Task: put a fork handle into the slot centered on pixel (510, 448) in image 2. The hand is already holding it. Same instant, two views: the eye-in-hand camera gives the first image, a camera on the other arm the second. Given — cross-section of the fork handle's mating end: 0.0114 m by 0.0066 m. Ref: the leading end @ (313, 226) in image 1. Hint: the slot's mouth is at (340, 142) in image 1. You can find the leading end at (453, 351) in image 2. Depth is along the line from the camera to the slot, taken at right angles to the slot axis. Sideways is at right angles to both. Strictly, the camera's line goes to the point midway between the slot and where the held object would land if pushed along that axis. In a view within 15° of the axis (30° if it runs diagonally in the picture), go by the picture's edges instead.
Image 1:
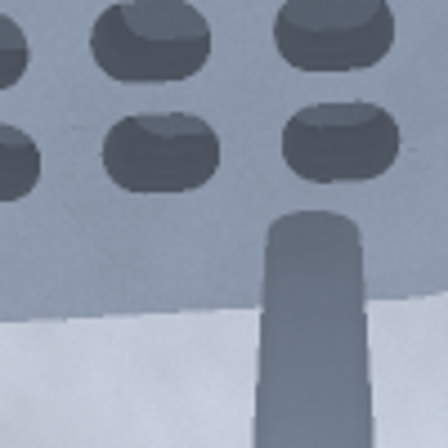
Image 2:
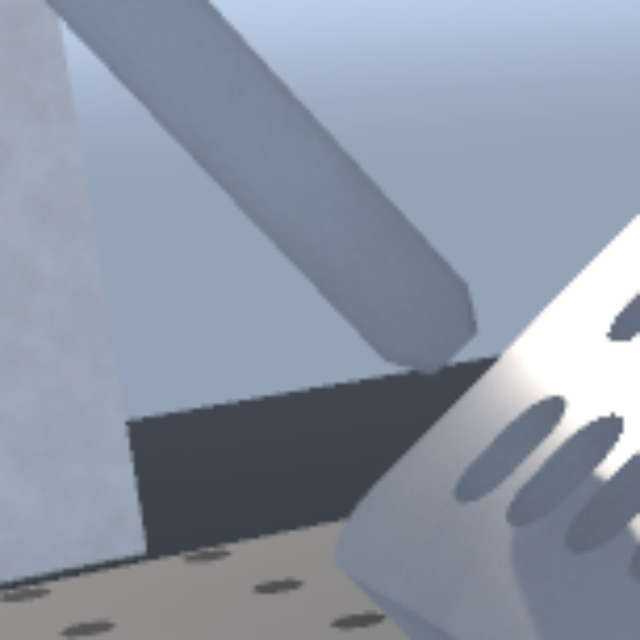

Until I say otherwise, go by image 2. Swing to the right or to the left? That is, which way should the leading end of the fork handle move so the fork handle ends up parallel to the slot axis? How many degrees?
1° left
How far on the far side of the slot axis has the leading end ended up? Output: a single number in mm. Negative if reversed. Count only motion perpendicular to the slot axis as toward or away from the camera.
+9
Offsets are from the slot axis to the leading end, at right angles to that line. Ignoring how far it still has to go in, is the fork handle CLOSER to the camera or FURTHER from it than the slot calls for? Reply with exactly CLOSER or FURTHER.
FURTHER
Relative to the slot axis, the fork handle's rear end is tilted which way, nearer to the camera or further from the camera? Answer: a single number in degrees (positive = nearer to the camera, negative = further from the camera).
-8
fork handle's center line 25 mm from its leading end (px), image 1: (313, 315)
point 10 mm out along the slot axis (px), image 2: (444, 376)
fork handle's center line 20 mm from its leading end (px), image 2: (312, 200)
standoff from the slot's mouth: 8 mm
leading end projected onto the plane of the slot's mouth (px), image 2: (506, 410)
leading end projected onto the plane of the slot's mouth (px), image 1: (313, 209)
